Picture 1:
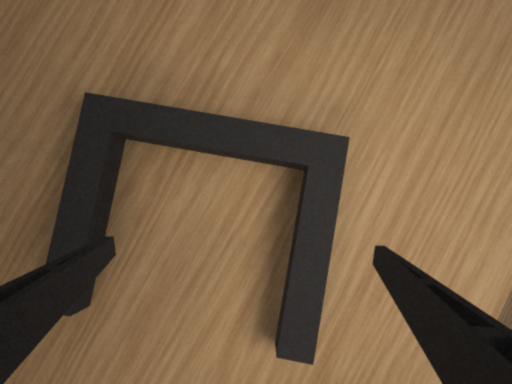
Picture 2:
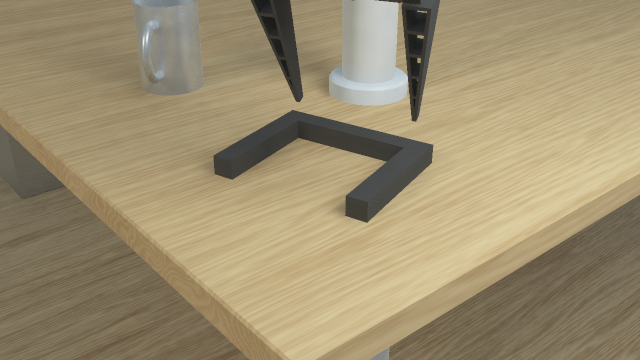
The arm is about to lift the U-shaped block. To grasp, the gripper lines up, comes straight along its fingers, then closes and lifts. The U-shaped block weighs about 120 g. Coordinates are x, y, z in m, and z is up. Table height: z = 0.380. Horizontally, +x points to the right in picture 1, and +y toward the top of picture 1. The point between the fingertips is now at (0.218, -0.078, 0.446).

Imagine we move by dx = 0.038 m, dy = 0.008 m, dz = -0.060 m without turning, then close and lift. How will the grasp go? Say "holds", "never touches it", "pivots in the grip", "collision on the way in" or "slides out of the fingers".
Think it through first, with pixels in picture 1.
Open fingertips: (231, 220) and (399, 226)
Their height above the table: 0.006 m
Way in: clear.
The fingers overlap it by 0.015 m from their tips.
Width at the pads: 0.021 m
Once gripped, the pads press on it about 5° from head-on.
Weight: about 120 g
Center of mass: (203, 194)
The pads can hold that.
Answer: holds

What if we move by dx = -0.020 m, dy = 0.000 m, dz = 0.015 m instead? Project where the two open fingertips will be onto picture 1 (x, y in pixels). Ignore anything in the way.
(34, 250) and (330, 260)

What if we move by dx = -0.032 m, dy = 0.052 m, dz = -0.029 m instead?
(84, 134) and (281, 139)
